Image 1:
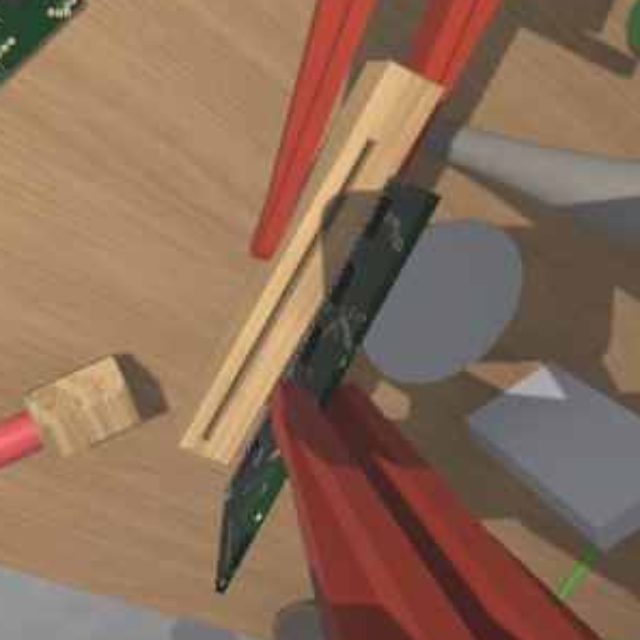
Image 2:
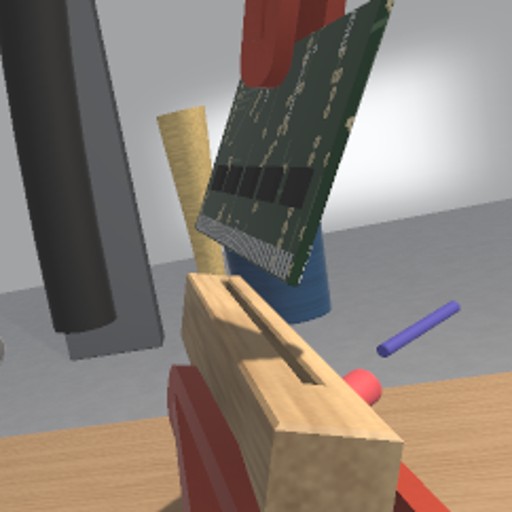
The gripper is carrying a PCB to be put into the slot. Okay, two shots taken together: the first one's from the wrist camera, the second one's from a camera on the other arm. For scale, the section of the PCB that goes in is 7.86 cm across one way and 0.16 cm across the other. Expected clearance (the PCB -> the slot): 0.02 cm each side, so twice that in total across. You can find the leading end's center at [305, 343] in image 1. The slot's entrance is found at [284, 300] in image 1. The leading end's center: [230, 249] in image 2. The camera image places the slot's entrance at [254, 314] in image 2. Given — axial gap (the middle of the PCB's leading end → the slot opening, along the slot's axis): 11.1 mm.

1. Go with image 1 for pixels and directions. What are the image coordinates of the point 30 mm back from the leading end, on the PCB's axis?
[314, 394]

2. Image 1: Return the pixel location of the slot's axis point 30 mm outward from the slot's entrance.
[319, 349]

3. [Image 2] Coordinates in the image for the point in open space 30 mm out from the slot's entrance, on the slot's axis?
[274, 148]

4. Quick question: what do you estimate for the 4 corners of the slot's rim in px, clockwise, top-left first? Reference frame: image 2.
[220, 278], [228, 279], [318, 380], [302, 379]

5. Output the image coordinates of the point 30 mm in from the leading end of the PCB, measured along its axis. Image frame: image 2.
[281, 90]

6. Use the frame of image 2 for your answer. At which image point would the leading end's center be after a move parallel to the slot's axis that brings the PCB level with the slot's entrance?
[224, 307]

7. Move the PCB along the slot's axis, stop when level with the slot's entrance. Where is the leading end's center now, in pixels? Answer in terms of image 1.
[293, 326]

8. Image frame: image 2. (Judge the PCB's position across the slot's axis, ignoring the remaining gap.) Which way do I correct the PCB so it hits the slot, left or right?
right

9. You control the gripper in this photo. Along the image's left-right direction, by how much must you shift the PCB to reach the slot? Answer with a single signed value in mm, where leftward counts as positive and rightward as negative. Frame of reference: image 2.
-6 mm

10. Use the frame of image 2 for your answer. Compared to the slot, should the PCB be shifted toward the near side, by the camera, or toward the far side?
Toward the near side, 4 mm.

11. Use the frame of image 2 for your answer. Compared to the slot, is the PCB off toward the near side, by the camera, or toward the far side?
Toward the far side, 4 mm.

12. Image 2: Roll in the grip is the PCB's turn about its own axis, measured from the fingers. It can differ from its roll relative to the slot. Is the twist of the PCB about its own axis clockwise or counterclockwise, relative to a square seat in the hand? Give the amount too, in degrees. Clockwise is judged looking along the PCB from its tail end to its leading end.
Clockwise, 21 degrees

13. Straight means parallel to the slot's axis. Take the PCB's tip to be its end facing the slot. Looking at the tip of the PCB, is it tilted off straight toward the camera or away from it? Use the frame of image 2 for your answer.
Toward

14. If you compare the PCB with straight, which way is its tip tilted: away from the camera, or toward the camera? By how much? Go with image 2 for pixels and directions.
Toward the camera, 3 degrees

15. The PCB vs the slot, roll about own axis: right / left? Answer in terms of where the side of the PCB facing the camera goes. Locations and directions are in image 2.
Right

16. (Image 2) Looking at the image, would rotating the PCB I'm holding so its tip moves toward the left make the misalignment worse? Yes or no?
Yes
